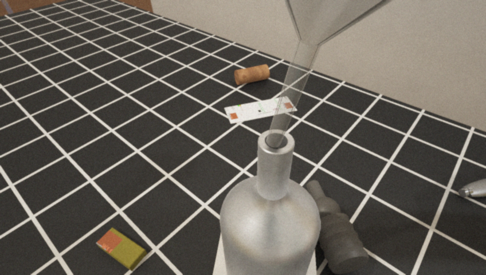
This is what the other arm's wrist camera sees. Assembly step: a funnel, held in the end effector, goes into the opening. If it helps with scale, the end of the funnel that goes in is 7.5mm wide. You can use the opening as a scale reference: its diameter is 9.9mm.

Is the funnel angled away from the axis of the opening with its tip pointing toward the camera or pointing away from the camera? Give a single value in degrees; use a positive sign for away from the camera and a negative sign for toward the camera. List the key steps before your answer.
If it were straight, the funnel would be seen about 47° from end-on
It's seen about 47° from end-on
Its upper end leans 47 - 47 = 0°
So: 0
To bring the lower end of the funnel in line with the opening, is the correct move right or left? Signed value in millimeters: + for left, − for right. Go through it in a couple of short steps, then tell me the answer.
Tip at (273, 142), opening at (276, 140)
Gap along the axis ≈ 1.9 mm
Pushed straight in, it lands at (273, 145)
Its miss has a component of 2.7 px left
Scale that way ≈ 2.4 px/mm
Offset = 2.7 / 2.4 = 1.1 mm
So: -1.1
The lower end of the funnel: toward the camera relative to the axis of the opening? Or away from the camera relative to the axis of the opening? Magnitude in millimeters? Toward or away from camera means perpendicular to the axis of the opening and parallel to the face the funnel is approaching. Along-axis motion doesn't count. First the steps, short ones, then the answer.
Tip at (273, 142), opening at (276, 140)
Gap along the axis ≈ 1.9 mm
Pushed straight in, it lands at (273, 145)
Its miss has a component of 5.1 px toward the camera
Scale that way ≈ 1.63 px/mm
Offset = 5.1 / 1.63 = 3.1 mm
So: toward, 3.1 mm
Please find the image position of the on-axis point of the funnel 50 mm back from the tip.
(316, 22)
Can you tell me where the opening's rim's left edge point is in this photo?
(264, 139)
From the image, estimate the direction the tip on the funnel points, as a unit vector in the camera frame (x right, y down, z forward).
[-0.17, 0.70, 0.69]
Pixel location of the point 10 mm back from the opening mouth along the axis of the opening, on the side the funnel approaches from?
(277, 122)
